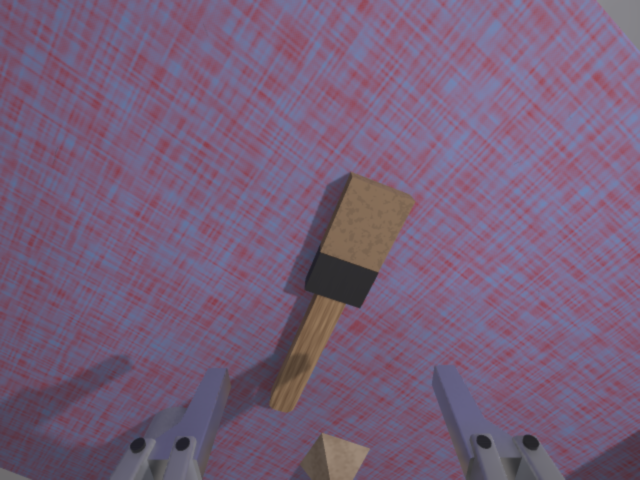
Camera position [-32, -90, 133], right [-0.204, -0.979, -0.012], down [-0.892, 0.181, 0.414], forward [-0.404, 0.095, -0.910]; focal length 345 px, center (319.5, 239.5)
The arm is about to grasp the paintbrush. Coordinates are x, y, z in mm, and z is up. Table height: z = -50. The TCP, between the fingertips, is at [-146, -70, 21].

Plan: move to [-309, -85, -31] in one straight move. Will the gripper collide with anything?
Yes
